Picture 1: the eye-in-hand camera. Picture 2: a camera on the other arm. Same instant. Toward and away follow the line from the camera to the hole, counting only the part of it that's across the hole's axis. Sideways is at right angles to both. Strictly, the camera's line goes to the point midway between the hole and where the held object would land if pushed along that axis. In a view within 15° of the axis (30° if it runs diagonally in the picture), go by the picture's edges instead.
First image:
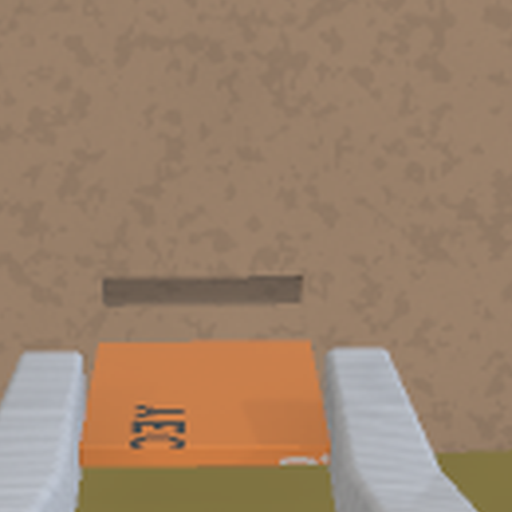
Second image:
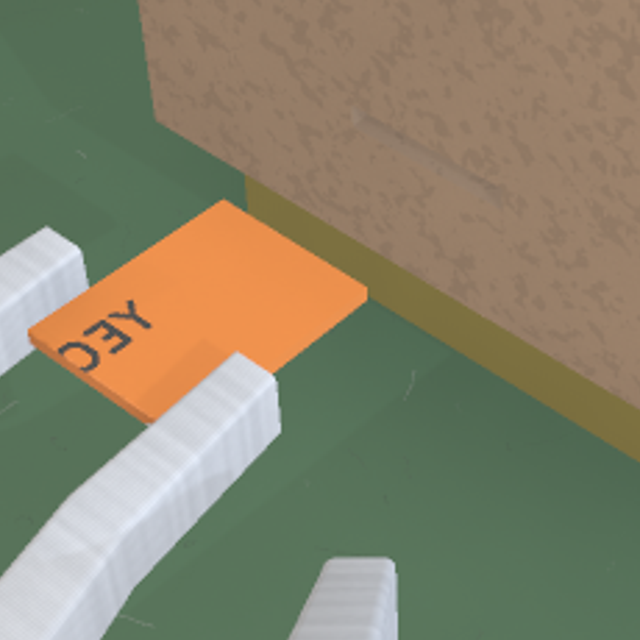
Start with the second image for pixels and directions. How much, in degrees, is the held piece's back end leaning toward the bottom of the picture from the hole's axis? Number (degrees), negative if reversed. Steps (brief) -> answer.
Leading end at (294, 247)
30 mm back along its center line: (113, 378)
If it were straight, that would be at (116, 396)
The difference has a component of 15.2 px toward the top of the picture
At about 8.82 px/mm, that's 15.2 / 8.82 = 1.7 mm
Its back end leans asin(1.7 / 30) = 3° that way, so its leading end points toward the bottom of the picture
Final answer: -3

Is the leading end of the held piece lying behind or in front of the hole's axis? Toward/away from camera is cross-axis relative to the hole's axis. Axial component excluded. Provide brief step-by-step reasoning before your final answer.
The second image: leading end at (294, 247), hole at (425, 156)
The first image: leading end at (204, 349), hole at (202, 291)
Let g be the gap along the axis, d the offset away from the second image's camera, and s the offset downward in the second image
s ≈ -1.8 mm
In the second image it looks 19.7 mm out along the axis: 0.83 g + 0.56 d = 19.7
In the first image it looks 0.2 mm across the axis (right is positive): -0.56 d + 0.83 s = 0.2
Solving: g = 25.8 mm, d = -3.0 mm
Final answer: In front

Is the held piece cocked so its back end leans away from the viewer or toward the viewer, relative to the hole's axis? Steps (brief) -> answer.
Leading end at (294, 247)
30 mm back along its center line: (113, 378)
If it were straight, that would be at (116, 396)
The difference has a component of 8.5 px toward the viewer
At about 3.41 px/mm, that's 8.5 / 3.41 = 2.5 mm
Its back end leans asin(2.5 / 30) = 5° that way, so its leading end points away from the viewer
Final answer: Toward
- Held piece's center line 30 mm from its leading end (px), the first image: (204, 449)
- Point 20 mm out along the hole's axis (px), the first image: (203, 356)
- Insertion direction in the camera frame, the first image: [0.01, -0.22, 0.98]
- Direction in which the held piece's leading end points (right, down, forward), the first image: [0.02, -0.12, 0.99]
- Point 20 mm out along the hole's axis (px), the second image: (326, 240)
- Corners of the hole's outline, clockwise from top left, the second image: (351, 105), (502, 189), (501, 210), (352, 126)
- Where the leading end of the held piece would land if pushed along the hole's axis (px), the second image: (426, 138)
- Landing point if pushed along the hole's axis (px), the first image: (203, 266)

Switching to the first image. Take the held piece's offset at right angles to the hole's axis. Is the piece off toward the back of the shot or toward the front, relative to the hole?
Toward the front

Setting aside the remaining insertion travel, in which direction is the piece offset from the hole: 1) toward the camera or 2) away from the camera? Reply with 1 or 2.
1
